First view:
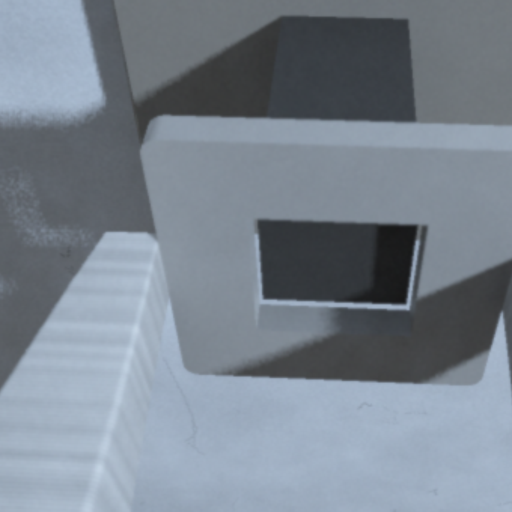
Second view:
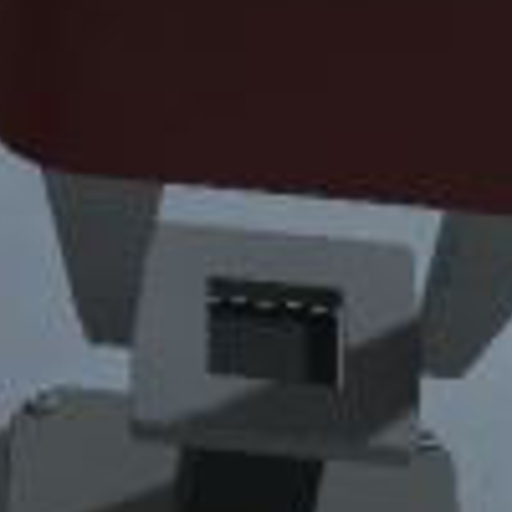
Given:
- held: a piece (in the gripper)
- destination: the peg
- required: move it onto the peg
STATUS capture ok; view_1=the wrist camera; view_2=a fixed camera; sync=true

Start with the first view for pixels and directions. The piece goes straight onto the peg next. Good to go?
Yes. It's lined up and straight, so slide it straight on.

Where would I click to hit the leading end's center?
[336, 255]

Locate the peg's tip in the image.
[336, 252]

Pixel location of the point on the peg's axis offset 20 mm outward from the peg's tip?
[331, 378]

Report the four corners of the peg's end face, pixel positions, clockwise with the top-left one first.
[255, 191], [422, 197], [406, 305], [262, 299]

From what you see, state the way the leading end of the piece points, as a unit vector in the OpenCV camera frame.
[0.05, -0.72, 0.69]

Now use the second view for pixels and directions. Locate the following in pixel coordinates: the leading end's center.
[271, 351]

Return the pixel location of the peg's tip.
[271, 351]

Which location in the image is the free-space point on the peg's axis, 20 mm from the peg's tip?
[289, 261]

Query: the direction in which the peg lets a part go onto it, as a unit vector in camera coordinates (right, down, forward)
[-0.04, 0.70, 0.71]

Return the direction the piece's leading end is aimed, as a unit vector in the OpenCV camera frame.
[-0.04, 0.70, 0.71]

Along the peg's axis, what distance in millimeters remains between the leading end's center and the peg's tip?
0.2 mm

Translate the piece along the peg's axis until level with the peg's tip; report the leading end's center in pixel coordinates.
[271, 352]

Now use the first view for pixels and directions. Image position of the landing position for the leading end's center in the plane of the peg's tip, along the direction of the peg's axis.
[336, 254]
